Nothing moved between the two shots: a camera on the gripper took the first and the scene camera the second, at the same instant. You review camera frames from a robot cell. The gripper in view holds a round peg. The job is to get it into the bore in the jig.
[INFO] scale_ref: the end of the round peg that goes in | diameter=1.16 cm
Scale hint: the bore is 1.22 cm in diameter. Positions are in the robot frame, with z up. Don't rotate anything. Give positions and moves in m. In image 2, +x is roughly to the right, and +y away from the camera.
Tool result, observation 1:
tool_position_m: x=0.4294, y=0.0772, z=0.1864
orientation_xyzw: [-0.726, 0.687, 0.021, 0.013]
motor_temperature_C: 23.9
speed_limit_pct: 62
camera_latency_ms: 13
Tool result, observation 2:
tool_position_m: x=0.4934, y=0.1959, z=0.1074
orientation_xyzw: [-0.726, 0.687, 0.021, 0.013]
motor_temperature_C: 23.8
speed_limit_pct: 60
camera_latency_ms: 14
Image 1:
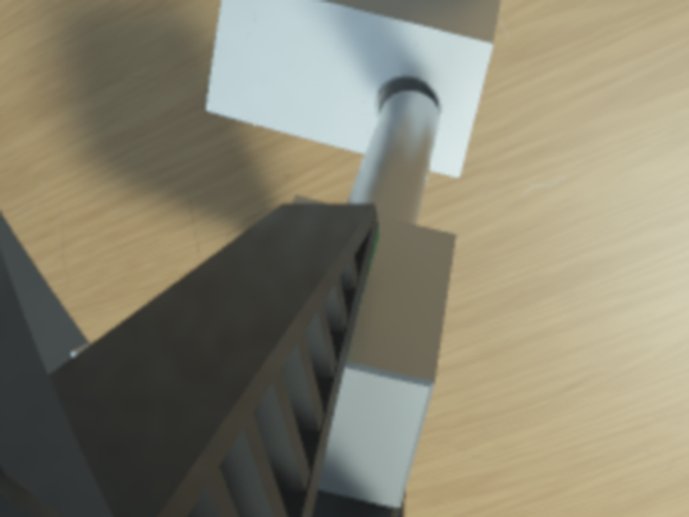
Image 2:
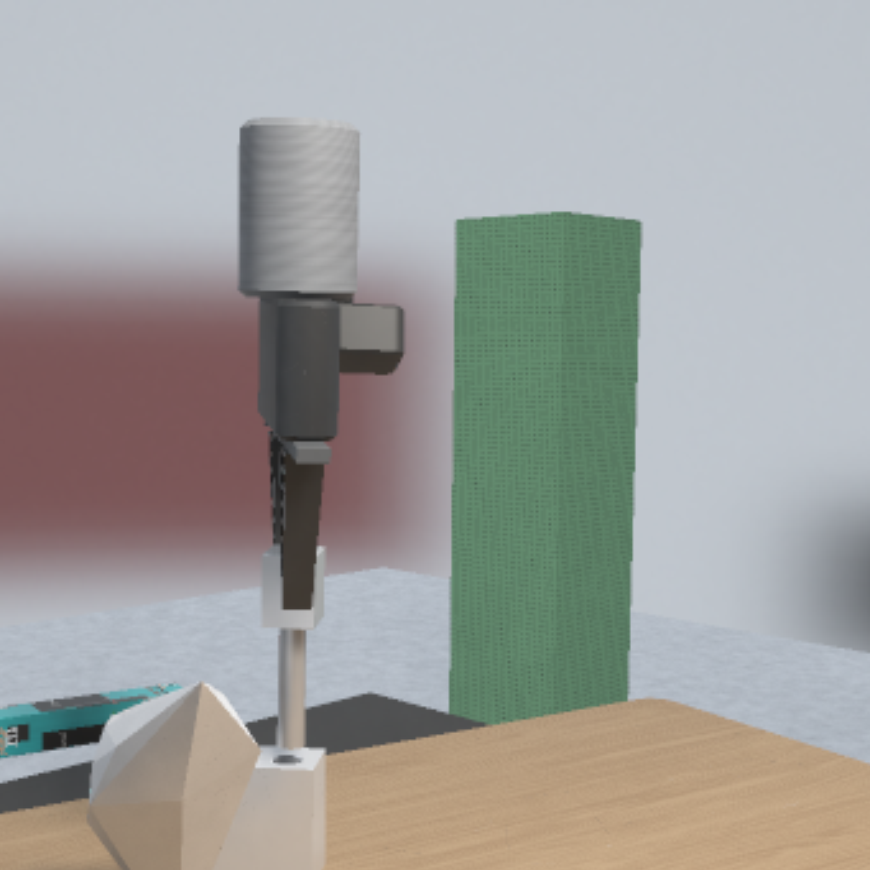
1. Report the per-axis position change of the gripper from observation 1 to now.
x=0.0640, y=0.1187, z=-0.0790
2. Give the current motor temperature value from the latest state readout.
23.8 C
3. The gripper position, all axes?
x=0.4934, y=0.1959, z=0.1074
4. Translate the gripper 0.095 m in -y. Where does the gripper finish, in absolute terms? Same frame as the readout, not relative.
x=0.4934, y=0.1009, z=0.1074
